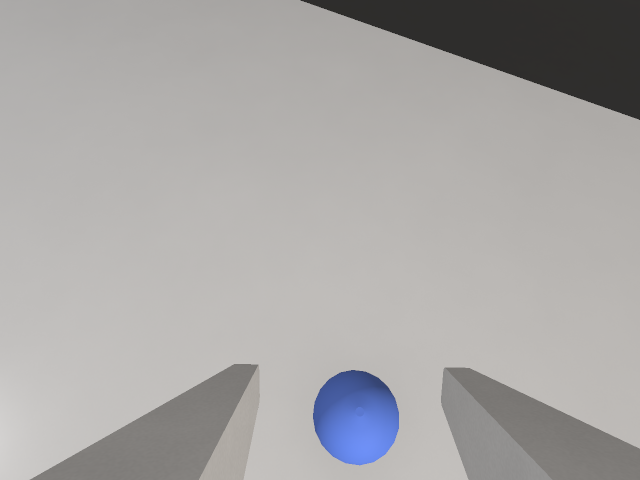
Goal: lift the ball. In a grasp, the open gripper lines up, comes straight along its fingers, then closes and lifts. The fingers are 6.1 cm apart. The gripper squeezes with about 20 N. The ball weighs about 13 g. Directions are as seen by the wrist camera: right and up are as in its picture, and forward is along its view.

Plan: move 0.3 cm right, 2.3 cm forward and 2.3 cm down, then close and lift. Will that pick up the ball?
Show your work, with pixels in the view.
Open fingertips: (277, 419) and (432, 422)
Their height above the table: 2.0 cm
Way in: clear.
The fingers overlap it by 1.3 cm from their tips.
Width at the pads: 3.2 cm
Once gripped, the pads press on it about 15° from head-on.
Weight: about 13 g
Center of mass: (355, 415)
The pads can hold that.
Answer: Yes.

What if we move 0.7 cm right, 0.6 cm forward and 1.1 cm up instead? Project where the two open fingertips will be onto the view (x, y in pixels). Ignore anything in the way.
(281, 342) and (455, 345)

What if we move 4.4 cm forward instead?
(275, 344) and (410, 347)

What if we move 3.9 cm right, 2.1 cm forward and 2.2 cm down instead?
(366, 418) and (523, 421)

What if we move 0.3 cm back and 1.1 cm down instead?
(257, 419) and (445, 423)

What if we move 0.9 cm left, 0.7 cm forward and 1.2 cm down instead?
(238, 408) and (410, 411)

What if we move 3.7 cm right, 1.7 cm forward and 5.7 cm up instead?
(364, 214) and (525, 216)

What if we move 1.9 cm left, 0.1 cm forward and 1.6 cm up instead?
(205, 334) and (385, 336)

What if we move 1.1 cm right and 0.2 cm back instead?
(292, 383) and (478, 387)
